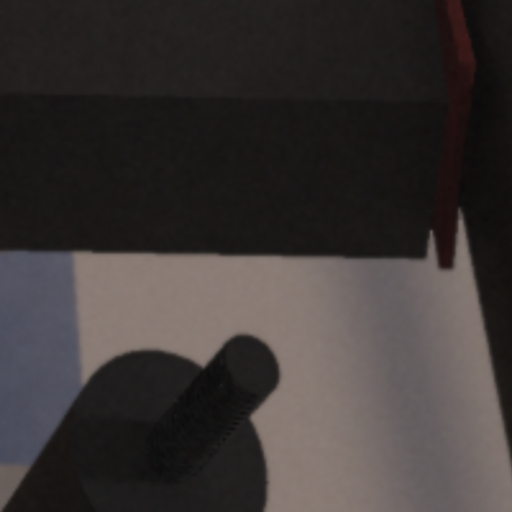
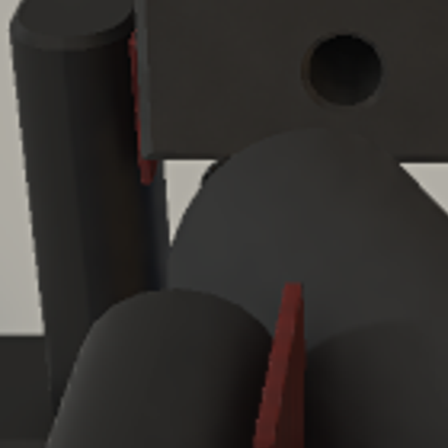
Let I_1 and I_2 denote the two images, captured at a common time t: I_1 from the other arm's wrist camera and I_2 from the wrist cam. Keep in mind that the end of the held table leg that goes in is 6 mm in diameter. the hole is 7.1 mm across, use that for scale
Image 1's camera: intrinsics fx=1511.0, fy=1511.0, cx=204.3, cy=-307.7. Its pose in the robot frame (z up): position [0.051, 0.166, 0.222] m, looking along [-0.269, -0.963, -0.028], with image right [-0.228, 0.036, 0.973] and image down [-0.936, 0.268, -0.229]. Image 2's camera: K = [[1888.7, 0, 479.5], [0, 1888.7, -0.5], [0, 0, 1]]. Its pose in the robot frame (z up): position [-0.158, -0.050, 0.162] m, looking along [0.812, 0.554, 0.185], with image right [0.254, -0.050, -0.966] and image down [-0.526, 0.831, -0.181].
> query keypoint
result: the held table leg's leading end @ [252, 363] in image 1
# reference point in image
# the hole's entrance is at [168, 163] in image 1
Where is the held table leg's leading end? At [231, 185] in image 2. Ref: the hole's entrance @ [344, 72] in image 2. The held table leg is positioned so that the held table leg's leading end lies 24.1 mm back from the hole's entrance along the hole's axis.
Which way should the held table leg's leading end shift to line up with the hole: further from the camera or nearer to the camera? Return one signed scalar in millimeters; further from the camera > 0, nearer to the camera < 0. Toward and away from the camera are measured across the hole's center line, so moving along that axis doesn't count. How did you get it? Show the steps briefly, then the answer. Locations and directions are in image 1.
Image 1: tip at [252, 363], hole at [168, 163]
Image 2: tip at [231, 185], hole at [344, 72]
Let g be the gap along the axis, d the offset away from image 1's camera, and s the offset to the right in image 1
s ≈ 7.6 mm
In image 1 it looks 17.2 mm out along the axis: 0.63 g - 0.77 d + 0.04 s = 17.2
In image 2 it looks 11.5 mm out along the axis: 0.32 g - 0.92 d + 0.25 s = 11.5
Solving: g = 24.5 mm, d = -1.9 mm
Answer: 1.9
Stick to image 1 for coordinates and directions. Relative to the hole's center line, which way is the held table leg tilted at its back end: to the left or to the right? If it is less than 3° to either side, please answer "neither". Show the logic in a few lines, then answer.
Tip at [252, 363]
20 mm back along its center line: [156, 470]
If it were straight, that would be at [246, 484]
The difference has a component of 90.7 px to the left
At about 10.32 px/mm, that's 90.7 / 10.32 = 8.8 mm
Its back end leans asin(8.8 / 20) = 26° that way, so its tip points to the right
Answer: left
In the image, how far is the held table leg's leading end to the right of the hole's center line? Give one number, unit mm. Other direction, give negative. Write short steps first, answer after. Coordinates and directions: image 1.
Tip at [252, 363], hole at [168, 163]
Gap along the axis ≈ 24.1 mm
Pushed straight in, it lands at [260, 188]
Its miss has a component of 92.4 px to the right
Scale that way ≈ 12.24 px/mm
Offset = 92.4 / 12.24 = 7.5 mm
Answer: 7.5
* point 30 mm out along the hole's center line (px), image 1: [169, 376]
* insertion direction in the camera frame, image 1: [0.01, -0.83, -0.55]
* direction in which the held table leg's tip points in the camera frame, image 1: [0.45, -0.74, -0.50]
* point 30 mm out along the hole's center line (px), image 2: [314, 187]
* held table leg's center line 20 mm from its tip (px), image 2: [316, 275]
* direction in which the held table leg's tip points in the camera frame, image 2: [-0.43, -0.25, 0.87]
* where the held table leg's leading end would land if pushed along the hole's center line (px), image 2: [266, 94]
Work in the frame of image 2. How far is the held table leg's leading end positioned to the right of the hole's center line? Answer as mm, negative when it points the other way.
-6.5
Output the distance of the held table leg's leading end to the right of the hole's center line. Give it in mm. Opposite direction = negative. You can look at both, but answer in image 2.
-6.5
